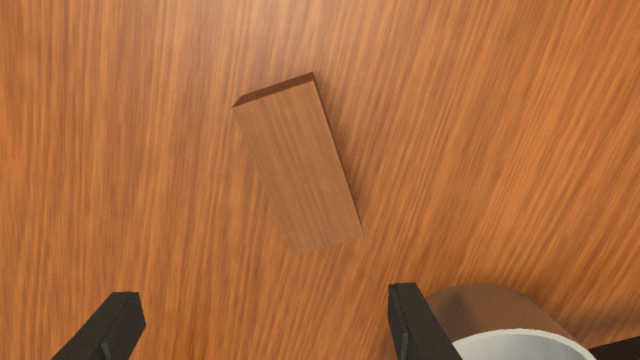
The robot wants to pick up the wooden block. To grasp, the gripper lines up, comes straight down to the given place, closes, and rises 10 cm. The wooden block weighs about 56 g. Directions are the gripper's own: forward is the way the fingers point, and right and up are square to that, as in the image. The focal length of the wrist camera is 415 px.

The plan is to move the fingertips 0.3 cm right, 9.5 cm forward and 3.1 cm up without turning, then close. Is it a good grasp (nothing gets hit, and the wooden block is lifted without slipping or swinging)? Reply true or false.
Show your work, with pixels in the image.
Open fingertips: (210, 127) and (363, 123)
Their height above the table: 1.4 cm
Way in: clear.
The fingers overlap it by 1.5 cm from their tips.
Width at the pads: 4.3 cm
Once gripped, the pads press on it about 15° from head-on.
Weight: about 56 g
Center of mass: (302, 165), 2.2 cm horizontally from the middle of where it's gripped
The pads can hold that.
Answer: true
